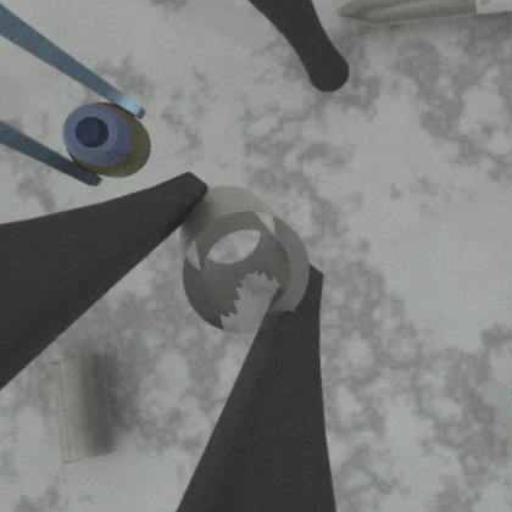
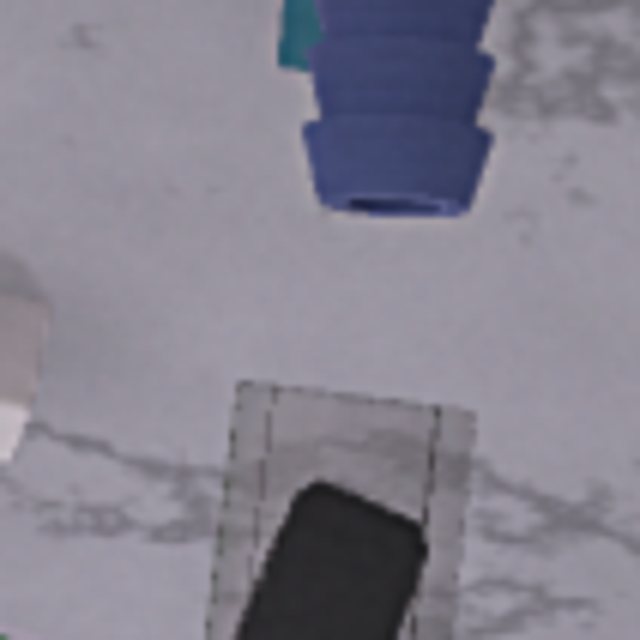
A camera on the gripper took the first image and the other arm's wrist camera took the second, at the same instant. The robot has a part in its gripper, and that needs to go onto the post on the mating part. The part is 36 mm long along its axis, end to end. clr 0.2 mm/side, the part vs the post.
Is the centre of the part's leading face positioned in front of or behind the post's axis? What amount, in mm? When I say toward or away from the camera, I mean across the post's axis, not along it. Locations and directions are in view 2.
behind, 32.1 mm
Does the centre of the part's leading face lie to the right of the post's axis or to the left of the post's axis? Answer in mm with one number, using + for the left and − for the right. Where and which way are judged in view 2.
1.9
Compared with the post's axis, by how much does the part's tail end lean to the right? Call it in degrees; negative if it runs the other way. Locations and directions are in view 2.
-4
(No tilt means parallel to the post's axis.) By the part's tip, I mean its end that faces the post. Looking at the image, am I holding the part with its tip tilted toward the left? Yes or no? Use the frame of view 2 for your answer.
No
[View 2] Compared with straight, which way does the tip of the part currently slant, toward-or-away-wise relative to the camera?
Toward the camera
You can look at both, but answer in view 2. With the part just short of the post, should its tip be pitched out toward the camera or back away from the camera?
Back away from the camera
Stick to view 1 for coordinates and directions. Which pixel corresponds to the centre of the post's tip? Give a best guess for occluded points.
[92, 132]
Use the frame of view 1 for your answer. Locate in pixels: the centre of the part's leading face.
[227, 231]
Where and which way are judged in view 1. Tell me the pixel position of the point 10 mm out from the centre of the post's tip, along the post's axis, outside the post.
[84, 128]
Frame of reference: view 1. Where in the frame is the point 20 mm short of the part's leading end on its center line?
[237, 251]
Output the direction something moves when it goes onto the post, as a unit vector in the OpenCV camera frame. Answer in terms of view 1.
[-0.27, -0.02, 0.96]
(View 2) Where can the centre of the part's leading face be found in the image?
[356, 396]
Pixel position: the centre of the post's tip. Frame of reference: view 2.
[393, 206]
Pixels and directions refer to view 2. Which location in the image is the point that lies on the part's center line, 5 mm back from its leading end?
[348, 463]
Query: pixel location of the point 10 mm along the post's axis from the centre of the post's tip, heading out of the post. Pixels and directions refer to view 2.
[386, 368]
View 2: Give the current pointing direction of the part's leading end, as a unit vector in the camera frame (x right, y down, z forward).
[0.12, -0.97, 0.20]
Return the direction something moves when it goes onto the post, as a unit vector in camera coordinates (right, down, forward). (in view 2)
[0.06, -0.96, 0.28]
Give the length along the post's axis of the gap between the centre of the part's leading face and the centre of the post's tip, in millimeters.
9.6 mm
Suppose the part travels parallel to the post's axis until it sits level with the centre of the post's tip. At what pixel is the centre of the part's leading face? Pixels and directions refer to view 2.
[362, 268]
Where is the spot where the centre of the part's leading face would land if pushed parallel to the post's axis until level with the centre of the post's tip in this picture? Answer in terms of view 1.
[225, 228]
